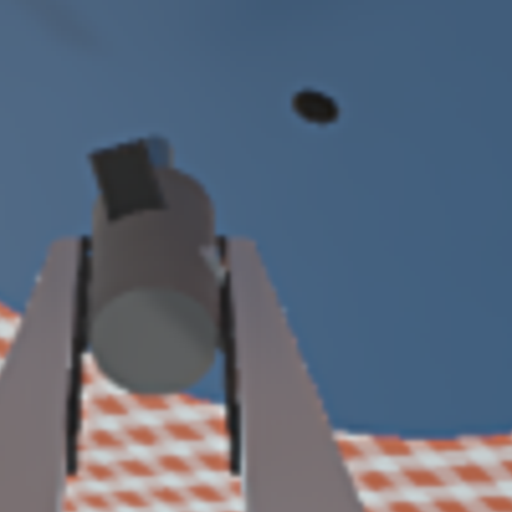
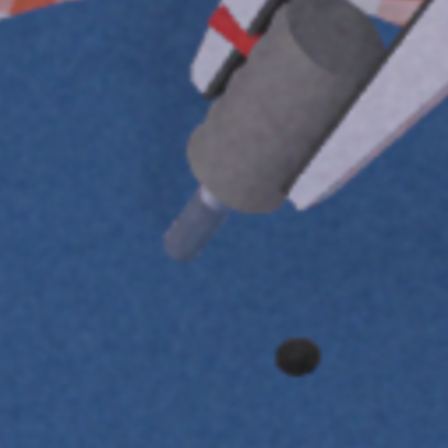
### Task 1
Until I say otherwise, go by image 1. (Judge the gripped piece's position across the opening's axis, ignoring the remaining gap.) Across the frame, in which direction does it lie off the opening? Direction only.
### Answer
left
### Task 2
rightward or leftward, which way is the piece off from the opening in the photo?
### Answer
leftward
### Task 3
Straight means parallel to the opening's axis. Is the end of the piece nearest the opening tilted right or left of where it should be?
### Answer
left
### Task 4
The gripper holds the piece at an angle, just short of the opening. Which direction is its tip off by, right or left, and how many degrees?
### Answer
Left, 11 degrees
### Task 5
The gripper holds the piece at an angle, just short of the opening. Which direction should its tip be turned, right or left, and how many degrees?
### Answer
Right, 11 degrees
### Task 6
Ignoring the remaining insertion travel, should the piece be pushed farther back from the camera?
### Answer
No.
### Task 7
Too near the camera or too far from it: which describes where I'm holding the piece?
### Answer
Too far from it.
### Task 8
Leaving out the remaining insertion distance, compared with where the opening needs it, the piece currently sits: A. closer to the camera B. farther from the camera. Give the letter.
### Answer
B
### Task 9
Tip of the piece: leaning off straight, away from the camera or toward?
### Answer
Away
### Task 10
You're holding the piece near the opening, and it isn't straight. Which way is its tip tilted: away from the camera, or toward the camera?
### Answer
away
